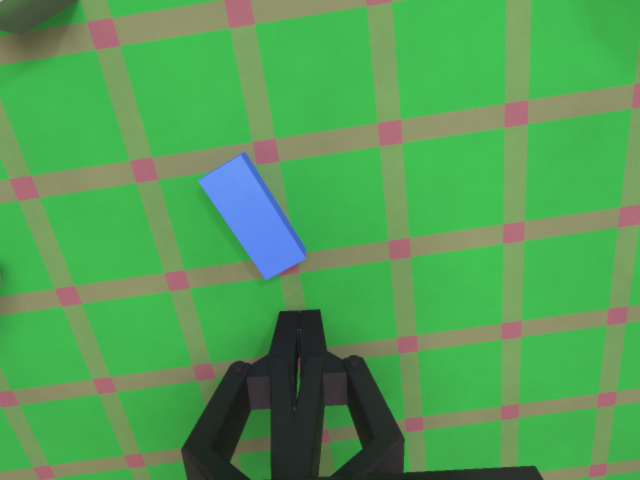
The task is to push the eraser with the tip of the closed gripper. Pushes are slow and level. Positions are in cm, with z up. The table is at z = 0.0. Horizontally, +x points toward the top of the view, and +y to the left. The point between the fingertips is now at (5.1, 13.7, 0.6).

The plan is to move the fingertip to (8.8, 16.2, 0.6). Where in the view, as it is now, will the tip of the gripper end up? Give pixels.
(243, 251)

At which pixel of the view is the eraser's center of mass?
(255, 217)

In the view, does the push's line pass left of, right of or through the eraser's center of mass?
Left of it

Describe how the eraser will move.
It slides, and turns clockwise by about 20° (seen from above).

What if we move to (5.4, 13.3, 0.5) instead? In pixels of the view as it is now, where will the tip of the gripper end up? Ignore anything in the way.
(309, 315)
